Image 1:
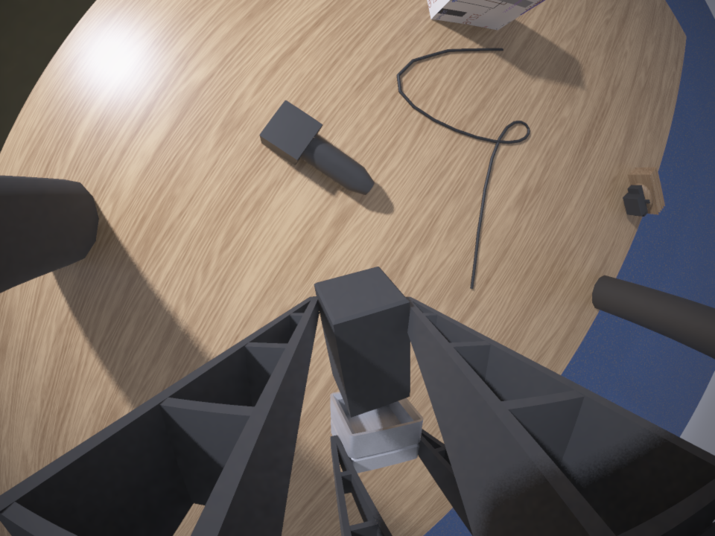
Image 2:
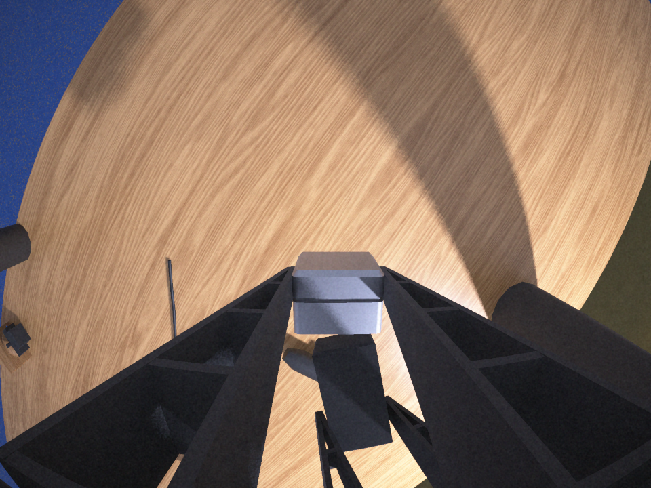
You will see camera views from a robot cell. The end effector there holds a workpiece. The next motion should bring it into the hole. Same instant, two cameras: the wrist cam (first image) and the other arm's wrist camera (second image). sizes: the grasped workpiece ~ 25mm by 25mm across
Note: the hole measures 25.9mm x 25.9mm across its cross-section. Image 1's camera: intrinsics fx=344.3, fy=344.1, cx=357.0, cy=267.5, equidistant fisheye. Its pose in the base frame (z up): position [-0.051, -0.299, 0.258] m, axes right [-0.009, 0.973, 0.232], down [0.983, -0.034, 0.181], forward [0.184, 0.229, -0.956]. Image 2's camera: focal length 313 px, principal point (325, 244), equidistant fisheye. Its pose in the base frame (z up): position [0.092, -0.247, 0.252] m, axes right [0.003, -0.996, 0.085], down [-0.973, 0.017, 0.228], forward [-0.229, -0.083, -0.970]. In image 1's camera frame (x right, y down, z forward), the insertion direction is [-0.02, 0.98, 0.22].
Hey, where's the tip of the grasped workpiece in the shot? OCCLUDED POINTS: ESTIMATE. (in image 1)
(369, 387)
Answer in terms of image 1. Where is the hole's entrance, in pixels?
(374, 407)
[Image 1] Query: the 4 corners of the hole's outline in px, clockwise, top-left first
(337, 396), (390, 387), (414, 417), (355, 430)
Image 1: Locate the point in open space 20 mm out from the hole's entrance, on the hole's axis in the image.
(376, 367)
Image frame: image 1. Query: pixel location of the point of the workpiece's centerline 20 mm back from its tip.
(365, 353)
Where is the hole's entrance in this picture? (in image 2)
(336, 316)
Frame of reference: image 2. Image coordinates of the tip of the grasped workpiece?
(342, 340)
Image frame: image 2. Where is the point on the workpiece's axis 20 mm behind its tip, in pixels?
(351, 382)
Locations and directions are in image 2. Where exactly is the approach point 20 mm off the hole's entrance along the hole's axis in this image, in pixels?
(335, 357)
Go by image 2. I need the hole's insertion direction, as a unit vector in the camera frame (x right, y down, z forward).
[0.00, -0.98, -0.20]
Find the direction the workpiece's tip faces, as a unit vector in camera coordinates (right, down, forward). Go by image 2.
[-0.20, -0.98, 0.06]
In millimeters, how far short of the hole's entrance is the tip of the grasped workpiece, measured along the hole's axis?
11 mm
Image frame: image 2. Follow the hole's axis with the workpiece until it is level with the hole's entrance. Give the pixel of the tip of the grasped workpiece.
(343, 316)
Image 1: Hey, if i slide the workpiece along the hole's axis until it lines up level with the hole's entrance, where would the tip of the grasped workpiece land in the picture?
(369, 408)
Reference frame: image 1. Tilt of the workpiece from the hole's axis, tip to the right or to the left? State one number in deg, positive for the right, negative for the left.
5
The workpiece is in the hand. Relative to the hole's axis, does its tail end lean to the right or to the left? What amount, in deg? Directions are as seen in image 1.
Left, 5 degrees
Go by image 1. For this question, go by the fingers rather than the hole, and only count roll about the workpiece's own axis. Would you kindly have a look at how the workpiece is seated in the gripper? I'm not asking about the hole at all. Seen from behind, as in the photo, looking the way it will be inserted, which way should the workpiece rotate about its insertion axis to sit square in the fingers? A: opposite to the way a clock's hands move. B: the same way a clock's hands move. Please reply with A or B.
B
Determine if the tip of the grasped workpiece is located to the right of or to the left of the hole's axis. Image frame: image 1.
Left
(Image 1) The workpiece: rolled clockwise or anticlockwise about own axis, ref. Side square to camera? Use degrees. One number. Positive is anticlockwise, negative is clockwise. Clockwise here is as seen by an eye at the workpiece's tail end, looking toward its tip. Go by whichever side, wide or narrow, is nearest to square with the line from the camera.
16
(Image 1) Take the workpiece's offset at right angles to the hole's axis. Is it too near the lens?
Yes
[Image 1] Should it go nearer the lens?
No
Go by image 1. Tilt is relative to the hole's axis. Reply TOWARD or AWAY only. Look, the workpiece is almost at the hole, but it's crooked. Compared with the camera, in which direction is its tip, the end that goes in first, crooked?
AWAY
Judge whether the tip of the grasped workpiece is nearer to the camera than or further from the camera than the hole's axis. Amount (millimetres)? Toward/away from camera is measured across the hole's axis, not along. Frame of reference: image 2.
0 mm
